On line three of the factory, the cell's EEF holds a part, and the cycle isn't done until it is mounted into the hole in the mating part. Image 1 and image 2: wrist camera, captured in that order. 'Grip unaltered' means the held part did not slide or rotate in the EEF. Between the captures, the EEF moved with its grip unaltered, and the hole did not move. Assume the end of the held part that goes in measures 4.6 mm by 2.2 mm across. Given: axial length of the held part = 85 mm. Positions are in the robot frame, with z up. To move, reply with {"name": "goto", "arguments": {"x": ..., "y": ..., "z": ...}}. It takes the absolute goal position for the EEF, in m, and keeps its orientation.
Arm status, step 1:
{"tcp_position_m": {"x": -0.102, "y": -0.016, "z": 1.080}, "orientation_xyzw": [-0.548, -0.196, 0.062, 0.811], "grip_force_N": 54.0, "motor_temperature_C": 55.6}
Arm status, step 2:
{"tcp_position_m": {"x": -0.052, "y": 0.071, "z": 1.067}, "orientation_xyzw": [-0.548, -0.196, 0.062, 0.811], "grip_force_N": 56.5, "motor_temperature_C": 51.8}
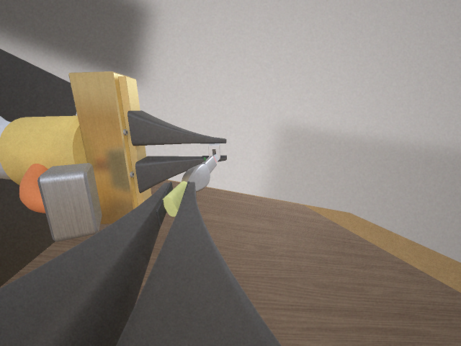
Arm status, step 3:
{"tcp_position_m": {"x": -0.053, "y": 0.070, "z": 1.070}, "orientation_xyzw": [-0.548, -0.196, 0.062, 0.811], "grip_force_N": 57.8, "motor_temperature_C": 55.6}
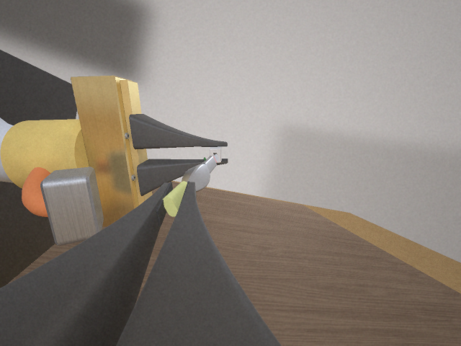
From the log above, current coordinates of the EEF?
{"x": -0.053, "y": 0.070, "z": 1.070}
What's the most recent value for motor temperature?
55.6 C
